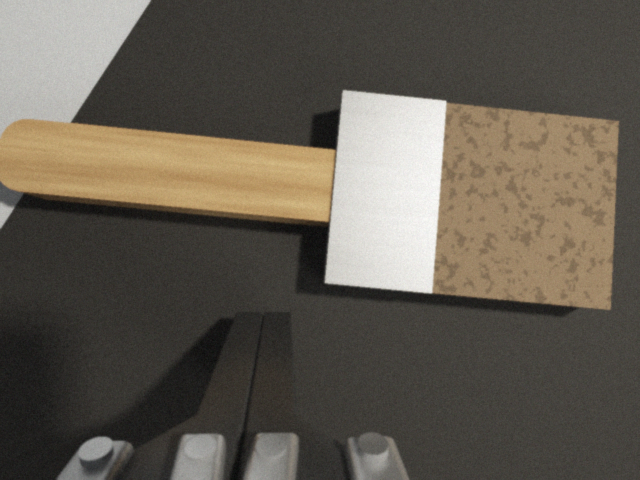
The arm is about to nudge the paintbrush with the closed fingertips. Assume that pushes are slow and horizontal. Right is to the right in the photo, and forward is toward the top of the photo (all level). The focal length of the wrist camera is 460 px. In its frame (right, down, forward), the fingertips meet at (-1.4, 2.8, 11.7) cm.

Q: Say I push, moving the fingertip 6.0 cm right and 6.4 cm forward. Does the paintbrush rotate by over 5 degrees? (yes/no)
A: yes

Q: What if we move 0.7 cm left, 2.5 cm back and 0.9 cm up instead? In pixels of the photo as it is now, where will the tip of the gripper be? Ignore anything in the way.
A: (229, 468)

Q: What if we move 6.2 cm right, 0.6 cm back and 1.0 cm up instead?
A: (523, 381)

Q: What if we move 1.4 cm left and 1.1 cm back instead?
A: (207, 395)

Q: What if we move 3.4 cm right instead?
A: (399, 351)
